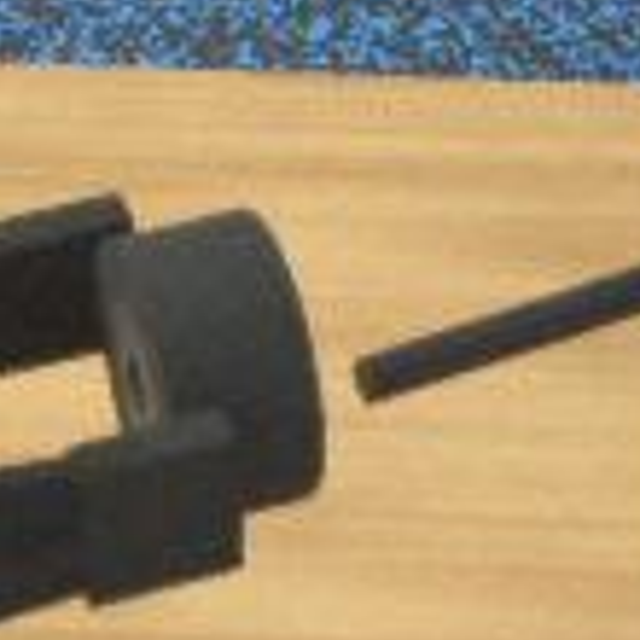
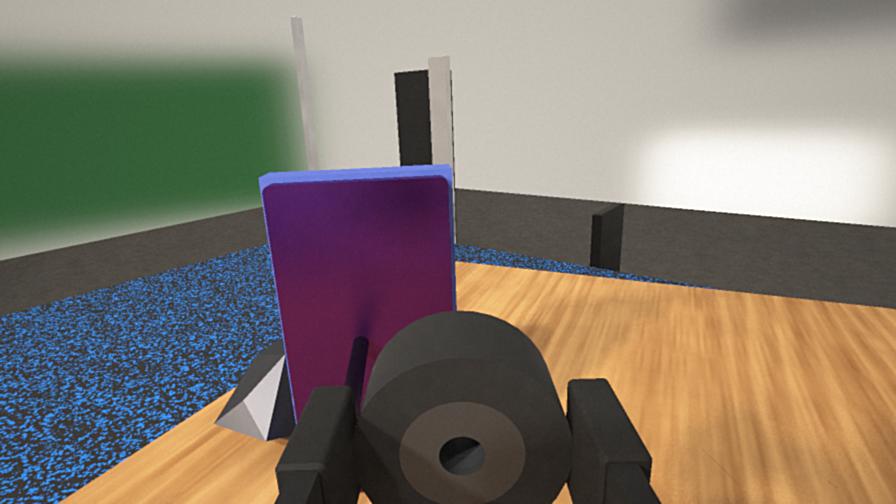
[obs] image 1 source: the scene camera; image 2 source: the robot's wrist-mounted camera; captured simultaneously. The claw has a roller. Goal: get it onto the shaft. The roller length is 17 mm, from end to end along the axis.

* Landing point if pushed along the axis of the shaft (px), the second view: (448, 336)
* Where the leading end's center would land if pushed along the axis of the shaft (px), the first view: (459, 292)
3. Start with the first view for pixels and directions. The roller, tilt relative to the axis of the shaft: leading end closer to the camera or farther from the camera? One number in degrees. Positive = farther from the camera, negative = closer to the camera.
-4.0
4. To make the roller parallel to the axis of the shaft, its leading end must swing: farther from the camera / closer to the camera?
Farther
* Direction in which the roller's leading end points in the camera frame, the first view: [0.94, -0.17, 0.28]
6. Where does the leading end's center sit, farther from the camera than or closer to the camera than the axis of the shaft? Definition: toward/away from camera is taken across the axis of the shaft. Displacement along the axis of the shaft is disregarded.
Closer
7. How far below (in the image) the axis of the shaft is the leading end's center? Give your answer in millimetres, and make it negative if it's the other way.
-6
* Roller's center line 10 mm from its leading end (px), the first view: (194, 372)
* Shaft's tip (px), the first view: (361, 382)
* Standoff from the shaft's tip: 22 mm
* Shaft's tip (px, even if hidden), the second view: (338, 476)
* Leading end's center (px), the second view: (460, 391)
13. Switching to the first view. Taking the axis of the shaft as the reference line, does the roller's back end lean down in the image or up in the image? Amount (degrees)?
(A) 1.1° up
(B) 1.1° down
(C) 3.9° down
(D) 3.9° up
D
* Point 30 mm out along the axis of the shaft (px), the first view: (133, 459)
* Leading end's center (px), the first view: (281, 350)
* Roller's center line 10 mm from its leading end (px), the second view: (461, 427)
